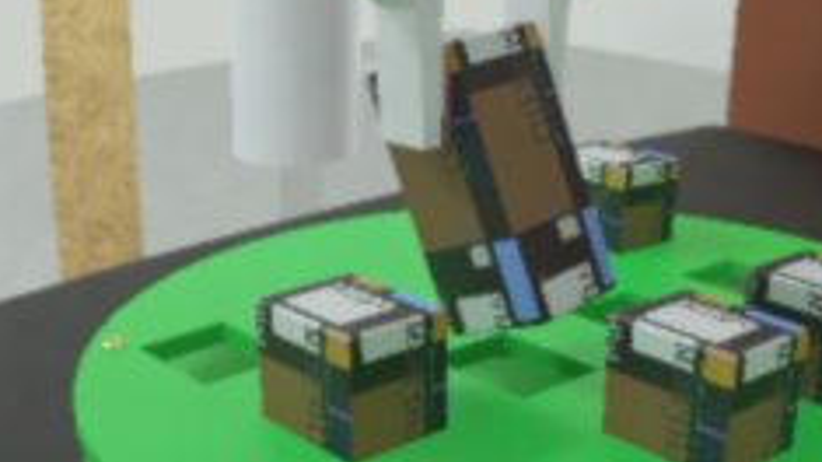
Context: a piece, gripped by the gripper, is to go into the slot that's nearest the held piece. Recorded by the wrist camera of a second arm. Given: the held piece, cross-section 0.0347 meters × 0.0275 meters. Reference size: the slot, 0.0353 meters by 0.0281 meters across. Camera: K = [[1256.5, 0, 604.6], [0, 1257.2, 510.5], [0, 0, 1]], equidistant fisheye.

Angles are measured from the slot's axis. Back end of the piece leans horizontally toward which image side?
Left

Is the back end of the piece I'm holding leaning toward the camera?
No.

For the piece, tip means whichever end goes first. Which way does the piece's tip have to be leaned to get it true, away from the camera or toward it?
Away

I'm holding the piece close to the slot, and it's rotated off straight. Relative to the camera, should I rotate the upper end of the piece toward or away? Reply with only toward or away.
toward

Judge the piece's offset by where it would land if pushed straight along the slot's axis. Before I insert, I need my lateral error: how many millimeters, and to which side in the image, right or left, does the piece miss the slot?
4.7 mm, right
